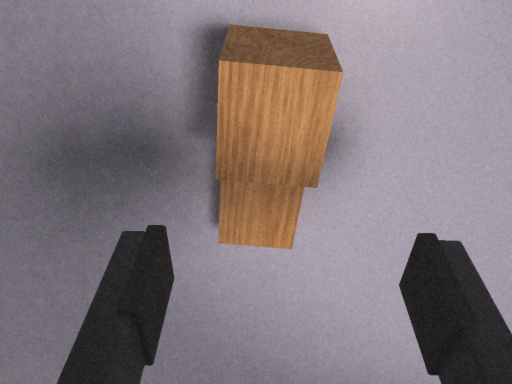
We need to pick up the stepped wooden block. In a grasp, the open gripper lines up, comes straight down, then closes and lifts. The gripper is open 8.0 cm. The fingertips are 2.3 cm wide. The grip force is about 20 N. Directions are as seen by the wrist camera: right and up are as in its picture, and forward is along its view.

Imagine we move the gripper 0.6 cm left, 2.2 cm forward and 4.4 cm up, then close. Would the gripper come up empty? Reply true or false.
false

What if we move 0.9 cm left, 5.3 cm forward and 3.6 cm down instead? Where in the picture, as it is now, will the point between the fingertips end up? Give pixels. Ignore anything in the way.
(259, 314)

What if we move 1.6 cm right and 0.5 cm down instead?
(336, 270)
